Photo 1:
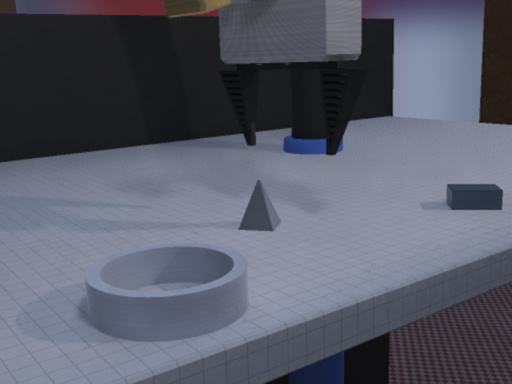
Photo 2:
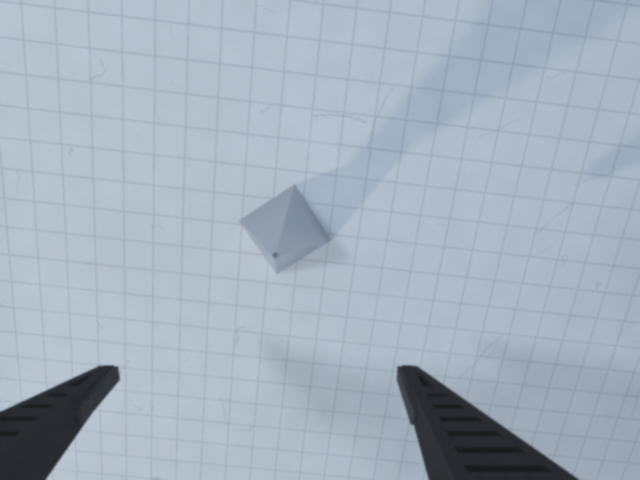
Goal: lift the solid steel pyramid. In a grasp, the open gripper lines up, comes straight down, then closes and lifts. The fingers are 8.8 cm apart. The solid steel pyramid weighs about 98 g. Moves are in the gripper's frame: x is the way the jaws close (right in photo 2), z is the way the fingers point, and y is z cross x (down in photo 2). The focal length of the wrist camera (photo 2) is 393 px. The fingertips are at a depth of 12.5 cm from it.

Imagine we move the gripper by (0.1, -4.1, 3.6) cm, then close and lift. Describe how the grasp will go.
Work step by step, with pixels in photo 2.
Open fingertips: (156, 223) and (388, 223)
Their height above the table: 2.6 cm
Way in: clear.
The fingers overlap it by 0.4 cm from their tips.
They meet a corner or a slope.
That's too steep for friction to hold.
Answer: It slips out as the fingers close.

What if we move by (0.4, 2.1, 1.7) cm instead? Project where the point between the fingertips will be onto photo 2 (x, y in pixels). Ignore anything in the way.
(277, 397)

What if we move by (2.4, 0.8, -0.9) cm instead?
(333, 413)

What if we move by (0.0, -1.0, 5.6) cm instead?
(276, 280)
